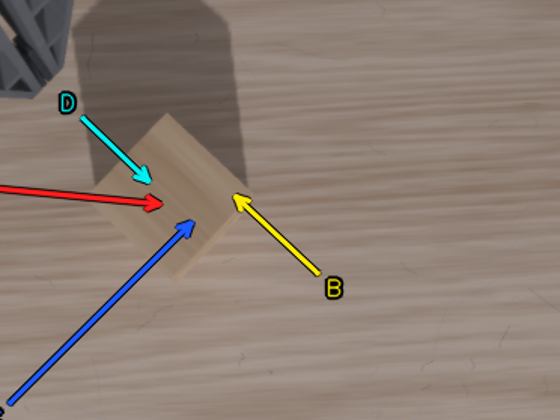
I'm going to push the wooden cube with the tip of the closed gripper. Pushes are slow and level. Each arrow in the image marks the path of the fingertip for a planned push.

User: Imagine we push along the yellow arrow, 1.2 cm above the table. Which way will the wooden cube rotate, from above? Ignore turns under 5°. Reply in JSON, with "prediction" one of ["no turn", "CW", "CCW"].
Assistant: {"prediction": "CCW"}
